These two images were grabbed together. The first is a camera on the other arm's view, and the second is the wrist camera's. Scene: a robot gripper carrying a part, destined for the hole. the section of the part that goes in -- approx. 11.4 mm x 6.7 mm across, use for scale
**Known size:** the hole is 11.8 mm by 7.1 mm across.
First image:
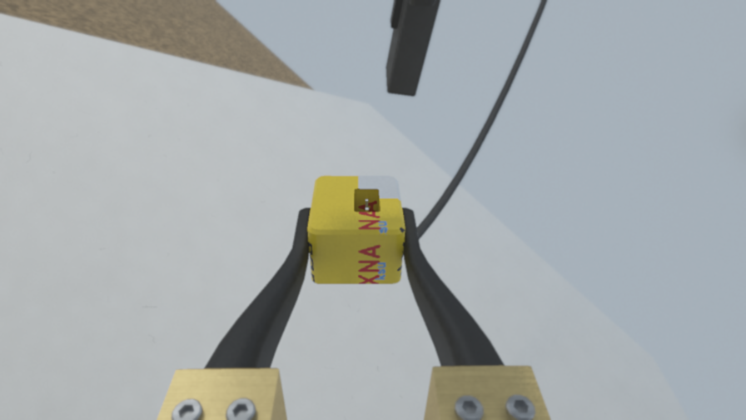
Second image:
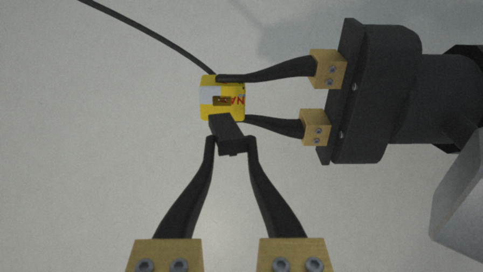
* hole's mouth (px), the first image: [366, 199]
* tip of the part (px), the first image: [400, 81]
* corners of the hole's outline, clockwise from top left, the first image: [354, 188], [378, 188], [380, 212], [353, 212]
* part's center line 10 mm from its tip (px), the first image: [409, 41]
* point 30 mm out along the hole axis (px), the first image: [368, 93]
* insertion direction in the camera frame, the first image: [-0.02, 0.82, 0.57]
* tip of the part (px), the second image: [219, 119]
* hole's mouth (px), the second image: [222, 101]
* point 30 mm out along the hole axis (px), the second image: [220, 128]
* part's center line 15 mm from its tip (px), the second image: [226, 132]
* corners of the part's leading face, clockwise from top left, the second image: [207, 114], [230, 112], [230, 123], [208, 126]
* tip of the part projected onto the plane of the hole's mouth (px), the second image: [221, 90]
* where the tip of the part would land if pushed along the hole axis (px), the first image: [393, 199]
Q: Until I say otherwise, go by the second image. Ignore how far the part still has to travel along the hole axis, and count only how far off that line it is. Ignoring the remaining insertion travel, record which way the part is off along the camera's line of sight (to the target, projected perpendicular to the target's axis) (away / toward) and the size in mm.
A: Toward, 7 mm
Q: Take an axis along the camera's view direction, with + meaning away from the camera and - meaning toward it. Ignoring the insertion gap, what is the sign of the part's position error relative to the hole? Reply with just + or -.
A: -
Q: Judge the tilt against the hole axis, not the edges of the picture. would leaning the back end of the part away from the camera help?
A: yes
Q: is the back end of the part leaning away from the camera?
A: no
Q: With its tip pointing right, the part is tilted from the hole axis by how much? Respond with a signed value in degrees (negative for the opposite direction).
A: -14
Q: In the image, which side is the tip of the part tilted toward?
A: Left
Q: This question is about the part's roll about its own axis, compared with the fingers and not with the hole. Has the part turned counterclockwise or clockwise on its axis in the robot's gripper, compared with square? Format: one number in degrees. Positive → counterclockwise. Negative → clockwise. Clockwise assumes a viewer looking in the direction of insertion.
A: +1
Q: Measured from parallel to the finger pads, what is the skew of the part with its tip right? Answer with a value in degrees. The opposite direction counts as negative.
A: -14
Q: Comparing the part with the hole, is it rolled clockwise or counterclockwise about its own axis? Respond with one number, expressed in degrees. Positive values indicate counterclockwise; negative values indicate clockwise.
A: 0
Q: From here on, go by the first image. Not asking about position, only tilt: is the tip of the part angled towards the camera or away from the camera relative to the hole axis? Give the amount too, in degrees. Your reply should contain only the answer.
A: 14 degrees away
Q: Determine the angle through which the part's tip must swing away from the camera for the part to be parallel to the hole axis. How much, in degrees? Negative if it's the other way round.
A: -14
